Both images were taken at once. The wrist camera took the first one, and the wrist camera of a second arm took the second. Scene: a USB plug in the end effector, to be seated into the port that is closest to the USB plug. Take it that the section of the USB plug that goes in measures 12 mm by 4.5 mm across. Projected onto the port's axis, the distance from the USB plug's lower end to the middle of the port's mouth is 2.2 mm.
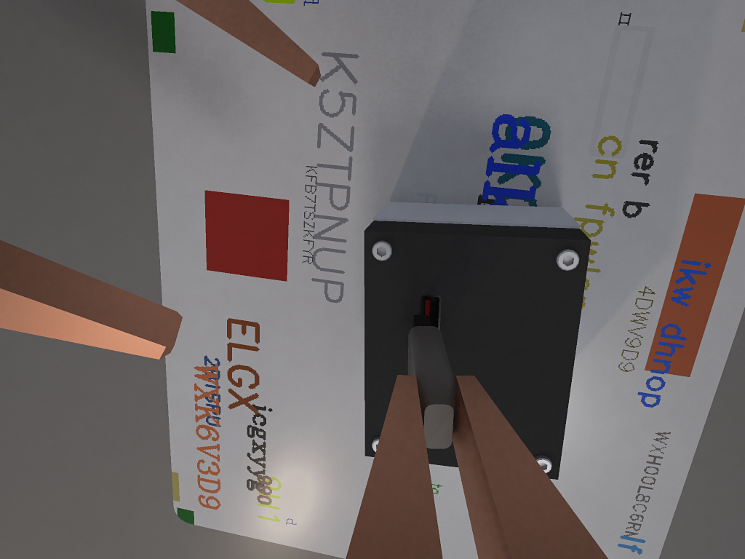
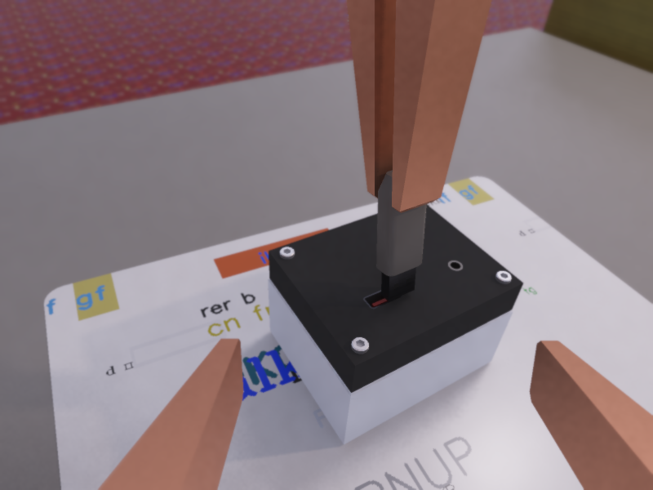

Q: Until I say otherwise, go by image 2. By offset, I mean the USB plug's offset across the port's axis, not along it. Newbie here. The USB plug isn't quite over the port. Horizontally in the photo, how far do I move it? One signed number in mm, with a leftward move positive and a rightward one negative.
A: +5.1 mm
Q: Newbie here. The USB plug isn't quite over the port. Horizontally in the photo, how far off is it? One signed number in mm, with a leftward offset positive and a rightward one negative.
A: -5.1 mm
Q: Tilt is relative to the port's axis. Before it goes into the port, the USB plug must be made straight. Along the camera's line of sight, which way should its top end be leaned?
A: Toward the camera
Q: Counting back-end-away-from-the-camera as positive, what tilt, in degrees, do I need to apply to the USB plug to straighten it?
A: -7 degrees
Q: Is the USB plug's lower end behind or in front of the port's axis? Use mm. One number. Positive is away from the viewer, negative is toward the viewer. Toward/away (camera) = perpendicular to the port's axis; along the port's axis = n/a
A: 1.6
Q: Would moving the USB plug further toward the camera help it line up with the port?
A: Yes
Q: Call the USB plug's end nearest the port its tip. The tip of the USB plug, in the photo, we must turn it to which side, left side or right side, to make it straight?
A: left
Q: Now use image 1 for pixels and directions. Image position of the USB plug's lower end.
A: (420, 333)
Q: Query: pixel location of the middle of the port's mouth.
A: (429, 316)
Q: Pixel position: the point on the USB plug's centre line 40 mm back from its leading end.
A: (434, 407)
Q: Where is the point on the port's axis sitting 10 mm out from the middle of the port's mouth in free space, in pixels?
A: (427, 329)
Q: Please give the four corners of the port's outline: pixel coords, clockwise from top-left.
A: (421, 295), (439, 297), (437, 336), (420, 335)
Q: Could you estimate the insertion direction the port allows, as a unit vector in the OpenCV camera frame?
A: [0.19, -0.30, 0.94]
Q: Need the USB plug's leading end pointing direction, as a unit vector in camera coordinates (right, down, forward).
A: [0.01, -0.31, 0.95]
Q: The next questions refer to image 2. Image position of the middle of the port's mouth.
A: (382, 297)
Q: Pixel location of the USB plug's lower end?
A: (397, 292)
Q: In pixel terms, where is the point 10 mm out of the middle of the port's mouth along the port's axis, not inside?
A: (386, 277)
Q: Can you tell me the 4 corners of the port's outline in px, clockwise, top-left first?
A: (364, 298), (392, 286), (400, 295), (372, 308)
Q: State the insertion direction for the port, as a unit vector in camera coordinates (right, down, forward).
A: [-0.05, 0.76, 0.65]
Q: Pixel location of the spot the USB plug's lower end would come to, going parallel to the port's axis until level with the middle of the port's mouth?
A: (397, 296)
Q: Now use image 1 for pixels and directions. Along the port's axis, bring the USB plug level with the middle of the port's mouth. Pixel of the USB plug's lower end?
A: (421, 330)
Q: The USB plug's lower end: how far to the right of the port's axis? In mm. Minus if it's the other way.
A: -1.6
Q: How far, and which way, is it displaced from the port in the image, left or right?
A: 1.6 mm left
